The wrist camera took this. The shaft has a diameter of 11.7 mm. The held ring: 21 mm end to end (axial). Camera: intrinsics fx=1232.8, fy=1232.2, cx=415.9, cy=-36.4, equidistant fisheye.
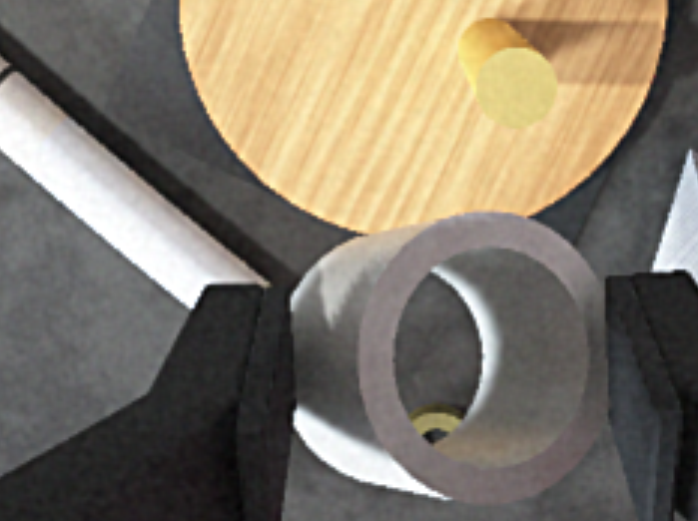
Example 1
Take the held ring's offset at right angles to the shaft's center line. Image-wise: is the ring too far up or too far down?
Too far down

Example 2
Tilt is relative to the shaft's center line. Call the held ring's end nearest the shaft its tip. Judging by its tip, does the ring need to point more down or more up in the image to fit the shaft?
up

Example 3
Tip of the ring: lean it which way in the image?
Right

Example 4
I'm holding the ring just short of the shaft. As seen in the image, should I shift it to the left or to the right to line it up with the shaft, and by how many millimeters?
To the right, 17.0 mm

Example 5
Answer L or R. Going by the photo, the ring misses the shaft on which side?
L

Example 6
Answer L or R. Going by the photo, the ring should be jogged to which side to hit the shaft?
R
